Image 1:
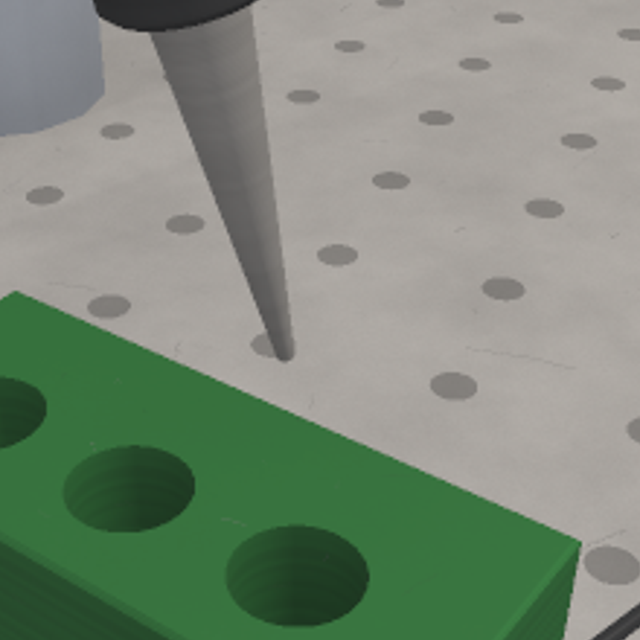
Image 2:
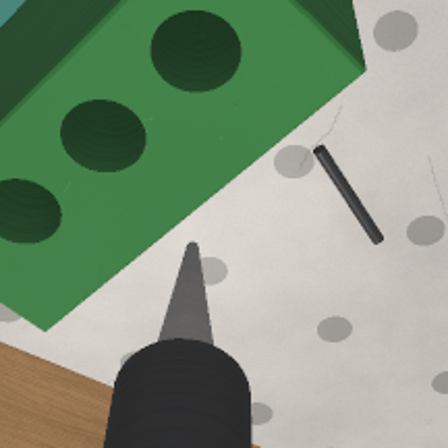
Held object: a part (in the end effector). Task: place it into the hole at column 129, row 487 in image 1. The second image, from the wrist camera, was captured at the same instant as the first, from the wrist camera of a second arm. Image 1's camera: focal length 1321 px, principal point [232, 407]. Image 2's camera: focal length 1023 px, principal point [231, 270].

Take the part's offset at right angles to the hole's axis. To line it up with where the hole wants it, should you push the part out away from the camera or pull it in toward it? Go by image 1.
Pull in
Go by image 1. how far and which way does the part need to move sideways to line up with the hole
18.8 mm left
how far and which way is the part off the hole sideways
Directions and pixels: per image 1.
18.8 mm right
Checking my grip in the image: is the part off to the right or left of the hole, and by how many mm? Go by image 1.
Right, 18.8 mm
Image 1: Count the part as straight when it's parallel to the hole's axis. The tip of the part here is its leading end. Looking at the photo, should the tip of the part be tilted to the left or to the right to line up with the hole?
To the left.
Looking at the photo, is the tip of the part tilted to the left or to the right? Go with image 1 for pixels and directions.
To the right.
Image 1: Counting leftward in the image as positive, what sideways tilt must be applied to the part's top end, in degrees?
-12°
